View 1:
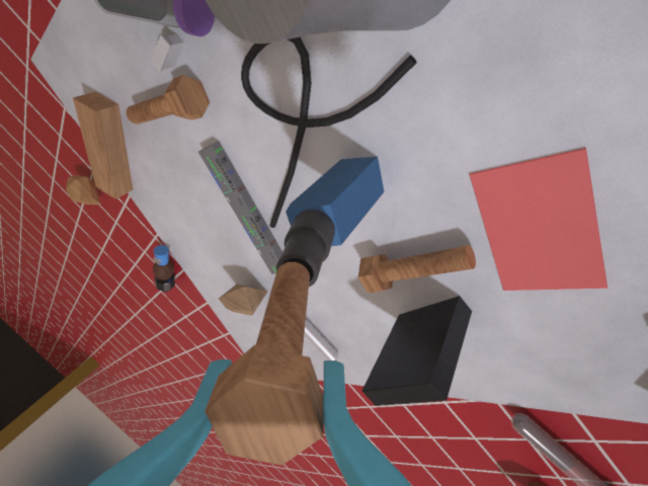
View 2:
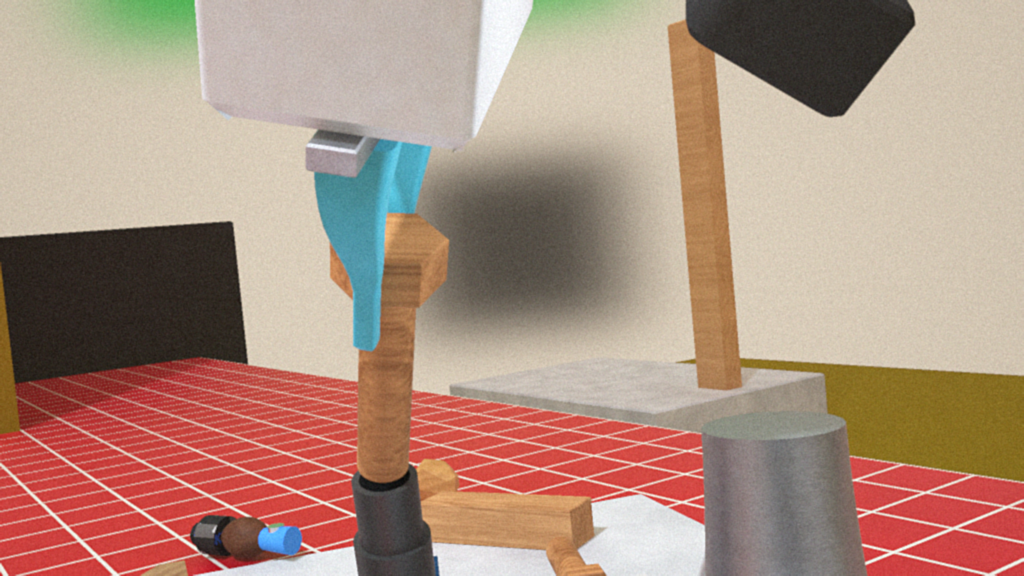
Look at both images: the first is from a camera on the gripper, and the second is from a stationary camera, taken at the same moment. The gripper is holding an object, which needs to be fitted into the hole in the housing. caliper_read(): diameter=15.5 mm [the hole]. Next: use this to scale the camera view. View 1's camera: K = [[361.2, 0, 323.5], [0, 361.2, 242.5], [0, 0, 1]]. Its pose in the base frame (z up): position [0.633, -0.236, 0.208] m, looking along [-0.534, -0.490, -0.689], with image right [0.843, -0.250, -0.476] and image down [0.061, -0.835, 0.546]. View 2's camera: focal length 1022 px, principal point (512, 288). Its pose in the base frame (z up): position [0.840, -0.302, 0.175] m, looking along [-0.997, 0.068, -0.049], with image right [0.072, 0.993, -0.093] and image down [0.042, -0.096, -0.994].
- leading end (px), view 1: (292, 277)
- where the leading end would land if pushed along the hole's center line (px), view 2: (384, 475)
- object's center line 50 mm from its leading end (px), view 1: (278, 350)
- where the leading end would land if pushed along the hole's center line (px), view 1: (294, 272)
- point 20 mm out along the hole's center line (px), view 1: (285, 301)
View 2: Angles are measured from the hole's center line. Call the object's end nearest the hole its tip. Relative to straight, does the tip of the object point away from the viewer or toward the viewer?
away
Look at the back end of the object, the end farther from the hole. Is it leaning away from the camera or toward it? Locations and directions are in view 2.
Toward it
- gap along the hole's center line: 3.8 mm
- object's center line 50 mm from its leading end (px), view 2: (387, 327)
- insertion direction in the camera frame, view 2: [0.06, 0.93, 0.37]
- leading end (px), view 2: (382, 464)
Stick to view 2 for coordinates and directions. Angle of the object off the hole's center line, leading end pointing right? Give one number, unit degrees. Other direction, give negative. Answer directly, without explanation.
-6.7
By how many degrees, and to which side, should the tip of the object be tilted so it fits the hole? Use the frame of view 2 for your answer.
6.7° to the right
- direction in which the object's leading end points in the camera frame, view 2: [-0.09, 0.84, 0.54]
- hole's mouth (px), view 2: (384, 477)
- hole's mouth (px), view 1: (297, 271)
